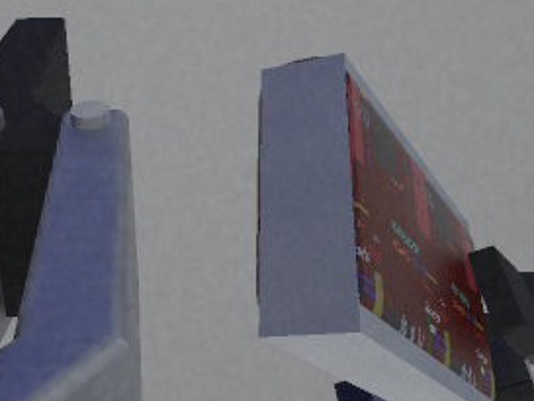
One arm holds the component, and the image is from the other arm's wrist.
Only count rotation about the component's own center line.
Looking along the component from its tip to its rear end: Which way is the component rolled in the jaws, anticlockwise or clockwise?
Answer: clockwise

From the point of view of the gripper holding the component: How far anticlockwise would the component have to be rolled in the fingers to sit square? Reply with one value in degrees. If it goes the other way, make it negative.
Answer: -13
